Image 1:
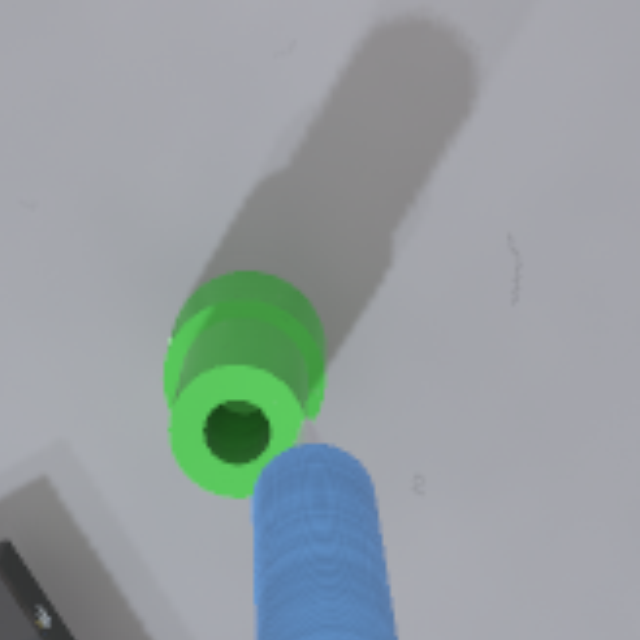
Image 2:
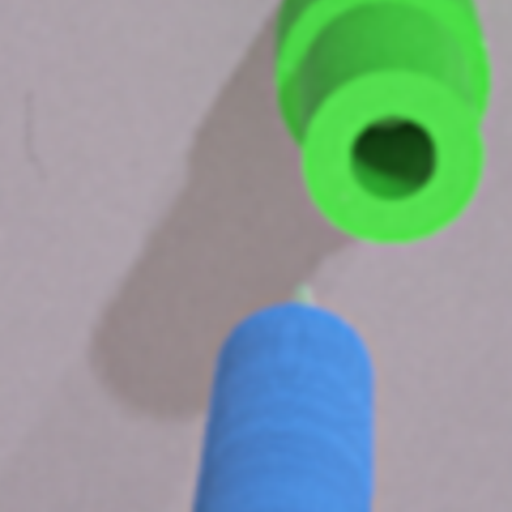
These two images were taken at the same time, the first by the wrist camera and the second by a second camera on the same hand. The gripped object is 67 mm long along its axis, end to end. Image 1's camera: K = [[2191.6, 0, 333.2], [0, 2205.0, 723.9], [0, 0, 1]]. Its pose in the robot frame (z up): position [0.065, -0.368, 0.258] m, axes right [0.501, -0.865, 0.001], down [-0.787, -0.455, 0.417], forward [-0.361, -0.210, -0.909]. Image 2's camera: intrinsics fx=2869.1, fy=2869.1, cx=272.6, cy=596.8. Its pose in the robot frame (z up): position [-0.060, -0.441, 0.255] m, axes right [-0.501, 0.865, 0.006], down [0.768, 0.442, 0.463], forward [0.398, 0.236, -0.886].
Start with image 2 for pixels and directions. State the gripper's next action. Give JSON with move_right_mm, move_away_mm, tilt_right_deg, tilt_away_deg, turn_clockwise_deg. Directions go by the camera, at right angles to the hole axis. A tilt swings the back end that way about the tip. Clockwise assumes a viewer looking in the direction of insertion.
{"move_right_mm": 8.1, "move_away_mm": -4.8, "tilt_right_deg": 2, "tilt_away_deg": 4, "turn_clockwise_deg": 0}
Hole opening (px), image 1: (237, 432)
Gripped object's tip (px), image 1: (307, 424)
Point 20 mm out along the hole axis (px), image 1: (229, 493)
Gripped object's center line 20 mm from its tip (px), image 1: (314, 502)
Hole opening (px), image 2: (393, 158)
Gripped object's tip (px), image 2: (301, 291)
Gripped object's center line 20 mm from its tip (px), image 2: (293, 380)
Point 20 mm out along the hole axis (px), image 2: (404, 246)
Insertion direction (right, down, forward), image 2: [-0.01, -0.46, 0.89]
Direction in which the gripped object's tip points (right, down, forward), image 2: [0.04, -0.41, 0.91]
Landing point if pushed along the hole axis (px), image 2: (298, 222)
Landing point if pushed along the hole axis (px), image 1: (308, 382)

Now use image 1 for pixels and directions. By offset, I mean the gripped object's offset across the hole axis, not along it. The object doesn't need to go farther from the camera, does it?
Yes, it does.
